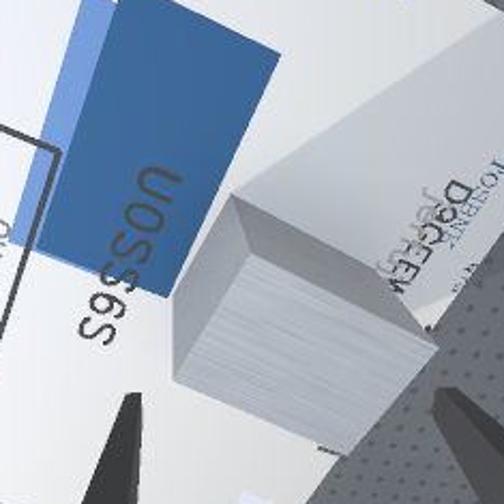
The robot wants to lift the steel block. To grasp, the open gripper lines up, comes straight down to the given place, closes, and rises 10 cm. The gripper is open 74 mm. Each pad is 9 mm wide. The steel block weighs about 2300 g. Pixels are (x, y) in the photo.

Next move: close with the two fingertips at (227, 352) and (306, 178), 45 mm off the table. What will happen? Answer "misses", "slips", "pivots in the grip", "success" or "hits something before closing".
hits something before closing
